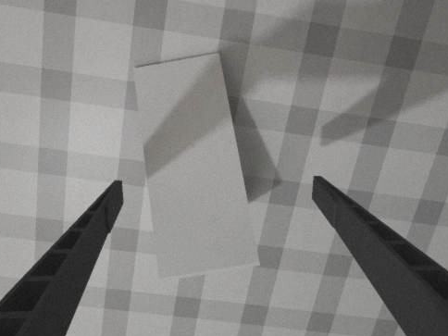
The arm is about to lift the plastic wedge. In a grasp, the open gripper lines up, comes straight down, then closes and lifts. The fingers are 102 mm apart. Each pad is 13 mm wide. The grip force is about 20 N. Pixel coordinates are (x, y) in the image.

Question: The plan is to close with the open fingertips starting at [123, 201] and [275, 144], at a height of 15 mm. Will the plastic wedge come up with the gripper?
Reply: Yes.
